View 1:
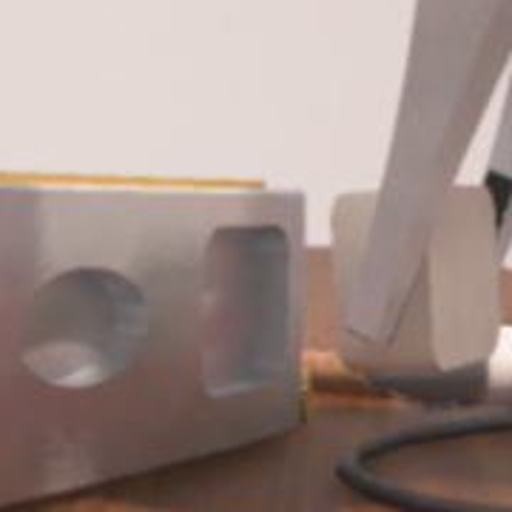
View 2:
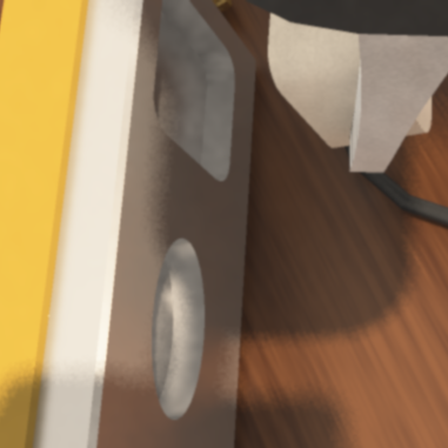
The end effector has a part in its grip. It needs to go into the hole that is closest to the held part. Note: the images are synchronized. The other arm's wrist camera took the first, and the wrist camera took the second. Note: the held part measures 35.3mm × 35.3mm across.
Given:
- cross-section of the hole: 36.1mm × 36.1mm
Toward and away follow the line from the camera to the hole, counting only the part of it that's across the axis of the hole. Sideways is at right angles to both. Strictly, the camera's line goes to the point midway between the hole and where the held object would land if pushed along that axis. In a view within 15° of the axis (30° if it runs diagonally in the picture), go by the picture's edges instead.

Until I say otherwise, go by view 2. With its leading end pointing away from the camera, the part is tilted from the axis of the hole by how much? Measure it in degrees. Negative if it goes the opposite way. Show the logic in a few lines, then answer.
If it were straight, the part would be seen about 73° from end-on
It's seen about 68° from end-on
Its tail end leans 73 - 68 = 5° toward the camera, so its leading end points away from the camera
=> 5
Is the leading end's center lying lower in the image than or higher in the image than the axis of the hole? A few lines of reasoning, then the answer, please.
Leading end at x=310, y=44, hole at x=198, y=87
Gap along the axis ≈ 30.4 mm
Pushed straight in, it lands at x=182, y=69
Its miss has a component of 20.1 px up in the image
Scale that way ≈ 4.62 px/mm
Offset = 20.1 / 4.62 = 4.4 mm
=> higher
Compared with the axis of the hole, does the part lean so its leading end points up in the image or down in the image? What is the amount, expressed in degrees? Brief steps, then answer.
Leading end at x=310, y=44
10 mm back along its center line: x=355, y=33
If it were straight, that would be at x=357, y=34
The difference has a component of 1.5 px up in the image
At about 5.22 px/mm, that's 1.5 / 5.22 = 0.3 mm
Its tail end leans asin(0.3 / 10) = 2° that way, so its leading end points down in the image
=> 2° down
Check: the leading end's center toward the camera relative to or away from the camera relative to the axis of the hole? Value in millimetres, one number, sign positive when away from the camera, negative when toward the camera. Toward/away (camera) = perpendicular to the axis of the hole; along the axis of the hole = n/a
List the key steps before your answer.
View 2: leading end at x=310, y=44, hole at x=198, y=87
View 1: leading end at x=374, y=278, hole at x=248, y=308
Let g be the gap along the axis, d the offset away from view 2's camera, and s the offset downward in view 2
s ≈ -4.3 mm
In view 2 it looks 24.6 mm out along the axis: 0.9 g + 0.43 d + 0.01 s = 24.6
In view 1 it looks -7.7 mm across the axis (down is positive): 0.76 d + 0.65 s = -7.7
Solving: g = 30.5 mm, d = -6.5 mm
=> -6.5
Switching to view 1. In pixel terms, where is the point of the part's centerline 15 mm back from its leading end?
x=439, y=275
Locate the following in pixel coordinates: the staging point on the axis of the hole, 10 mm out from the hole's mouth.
x=287, y=311
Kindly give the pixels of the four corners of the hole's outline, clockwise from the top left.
x=205, y=226, x=290, y=224, x=285, y=381, x=200, y=400
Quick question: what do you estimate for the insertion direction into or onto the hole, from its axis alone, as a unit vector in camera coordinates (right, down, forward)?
[-0.72, 0.03, 0.70]
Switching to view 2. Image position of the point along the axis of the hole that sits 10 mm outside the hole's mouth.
x=237, y=79
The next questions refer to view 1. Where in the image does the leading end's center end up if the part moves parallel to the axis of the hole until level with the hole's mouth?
x=248, y=273
